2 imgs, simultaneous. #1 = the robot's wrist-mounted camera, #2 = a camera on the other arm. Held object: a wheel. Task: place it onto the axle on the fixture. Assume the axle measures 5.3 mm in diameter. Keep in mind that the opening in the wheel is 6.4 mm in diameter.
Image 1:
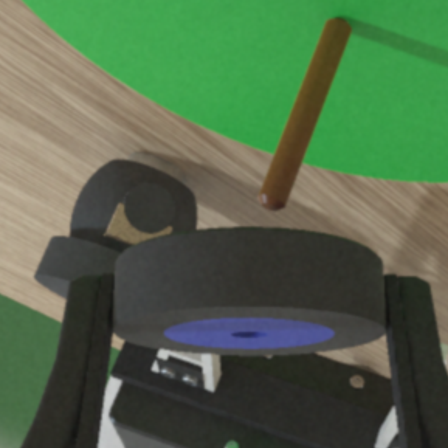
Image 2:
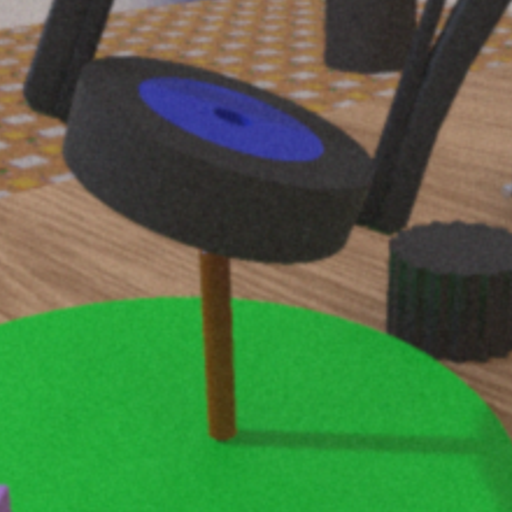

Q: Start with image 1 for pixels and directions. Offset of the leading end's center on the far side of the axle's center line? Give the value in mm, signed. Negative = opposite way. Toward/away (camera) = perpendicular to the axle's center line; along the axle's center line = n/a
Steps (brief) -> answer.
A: Image 1: leading end at [249, 264], axle at [269, 207]
Image 2: leading end at [208, 190], axle at [213, 241]
Let g be the gap along the axis, d the offset away from image 1's camera, and s the offset to the right in image 1
s ≈ 0.3 mm
In image 1 it looks 10.8 mm out along the axis: 0.95 g + 0.32 d = 10.8
In image 2 it looks 8.1 mm out along the axis: 0.93 g - 0.37 d - 0.08 s = 8.1
Solving: g = 10.2 mm, d = 3.6 mm
So: 3.6

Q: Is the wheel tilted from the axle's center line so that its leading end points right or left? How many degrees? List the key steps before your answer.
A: Leading end at [249, 264]
10 mm back along its center line: [249, 319]
If it were straight, that would be at [229, 316]
The difference has a component of 19.6 px right
At about 5.71 px/mm, that's 19.6 / 5.71 = 3.4 mm
Its tail end leans asin(3.4 / 10) = 20° that way, so its leading end points left
So: 20° left
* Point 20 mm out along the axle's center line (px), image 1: [229, 311]
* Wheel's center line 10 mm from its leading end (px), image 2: [227, 133]
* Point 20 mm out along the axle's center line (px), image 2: [208, 124]
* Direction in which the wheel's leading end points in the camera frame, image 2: [-0.33, 0.84, 0.43]
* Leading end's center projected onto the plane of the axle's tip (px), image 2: [211, 249]
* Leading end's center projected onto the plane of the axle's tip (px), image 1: [268, 213]

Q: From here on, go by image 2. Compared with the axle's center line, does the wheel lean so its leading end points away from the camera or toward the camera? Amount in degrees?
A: 3° away

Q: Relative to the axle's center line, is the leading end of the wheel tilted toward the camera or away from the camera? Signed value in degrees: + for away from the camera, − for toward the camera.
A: 3
